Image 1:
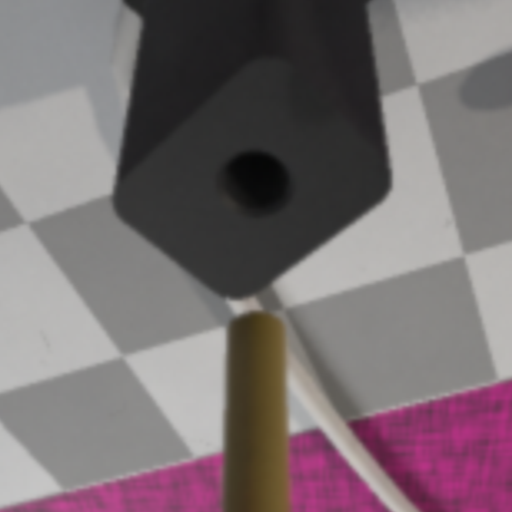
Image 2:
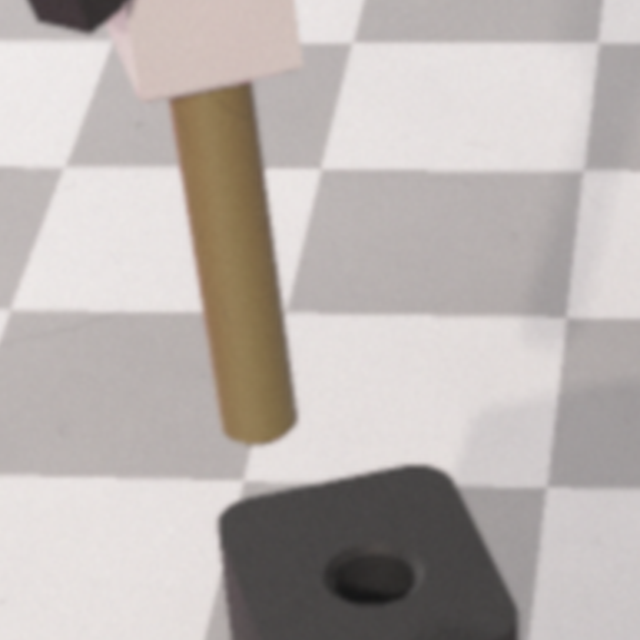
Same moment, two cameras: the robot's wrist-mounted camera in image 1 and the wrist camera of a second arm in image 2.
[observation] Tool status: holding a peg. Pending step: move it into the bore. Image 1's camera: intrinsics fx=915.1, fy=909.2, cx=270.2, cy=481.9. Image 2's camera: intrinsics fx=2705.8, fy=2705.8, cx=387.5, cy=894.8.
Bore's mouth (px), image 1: [255, 183]
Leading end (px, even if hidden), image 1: [256, 328]
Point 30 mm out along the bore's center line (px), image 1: [254, 362]
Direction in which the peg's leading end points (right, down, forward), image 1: [-0.01, -0.82, 0.58]
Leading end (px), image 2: [260, 428]
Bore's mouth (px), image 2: [373, 573]
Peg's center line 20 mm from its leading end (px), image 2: [231, 233]
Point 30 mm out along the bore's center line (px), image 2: [353, 294]
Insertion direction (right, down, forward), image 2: [0.05, 0.71, 0.70]
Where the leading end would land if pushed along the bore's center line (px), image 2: [272, 545]
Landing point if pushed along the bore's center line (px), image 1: [256, 257]

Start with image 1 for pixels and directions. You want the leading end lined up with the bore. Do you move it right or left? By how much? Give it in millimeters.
0.2 mm left

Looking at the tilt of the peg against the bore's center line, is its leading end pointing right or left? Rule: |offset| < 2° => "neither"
neither

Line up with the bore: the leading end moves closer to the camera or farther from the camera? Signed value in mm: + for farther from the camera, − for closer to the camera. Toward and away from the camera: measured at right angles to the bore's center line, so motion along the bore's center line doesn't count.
-10.8

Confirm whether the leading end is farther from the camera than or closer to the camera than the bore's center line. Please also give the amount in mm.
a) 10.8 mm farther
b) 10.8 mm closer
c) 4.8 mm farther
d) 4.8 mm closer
a

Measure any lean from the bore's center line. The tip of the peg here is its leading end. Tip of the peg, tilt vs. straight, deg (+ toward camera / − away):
2°

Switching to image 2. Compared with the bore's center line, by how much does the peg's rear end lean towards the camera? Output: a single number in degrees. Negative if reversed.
-1

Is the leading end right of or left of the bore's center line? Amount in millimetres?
9.2 mm left
